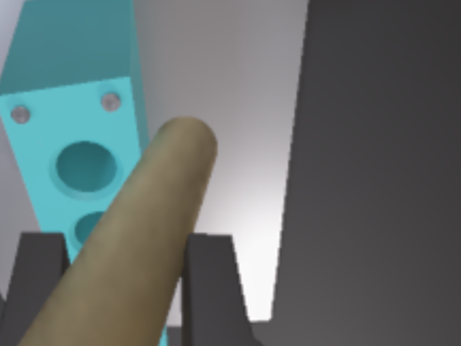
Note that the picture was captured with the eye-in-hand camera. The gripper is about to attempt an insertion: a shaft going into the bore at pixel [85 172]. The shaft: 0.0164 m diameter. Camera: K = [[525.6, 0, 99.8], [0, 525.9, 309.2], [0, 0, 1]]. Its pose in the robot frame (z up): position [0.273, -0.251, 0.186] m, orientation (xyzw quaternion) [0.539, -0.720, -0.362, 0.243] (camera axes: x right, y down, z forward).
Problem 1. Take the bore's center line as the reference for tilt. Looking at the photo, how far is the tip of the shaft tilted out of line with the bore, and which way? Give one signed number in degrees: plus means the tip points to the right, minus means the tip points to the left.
13°
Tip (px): (184, 149)

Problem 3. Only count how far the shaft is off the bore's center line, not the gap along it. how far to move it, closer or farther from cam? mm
farther, 13.9 mm

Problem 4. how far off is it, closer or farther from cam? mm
closer, 13.9 mm

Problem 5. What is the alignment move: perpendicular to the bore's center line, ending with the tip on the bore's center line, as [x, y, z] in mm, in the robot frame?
[-6.6, 29.0, 0.0]

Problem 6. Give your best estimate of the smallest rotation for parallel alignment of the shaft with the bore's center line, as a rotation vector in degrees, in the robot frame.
[9, -19, 0]

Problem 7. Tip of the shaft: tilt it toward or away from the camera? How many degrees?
Toward, 17°

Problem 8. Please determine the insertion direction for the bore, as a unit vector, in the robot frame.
[0.00, 0.00, -1.00]

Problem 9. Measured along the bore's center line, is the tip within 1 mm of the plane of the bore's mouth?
No
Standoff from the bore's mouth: 9.9 mm

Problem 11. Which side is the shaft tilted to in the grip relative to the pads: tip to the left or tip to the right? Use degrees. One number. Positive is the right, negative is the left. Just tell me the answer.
+13
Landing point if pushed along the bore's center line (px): (182, 127)
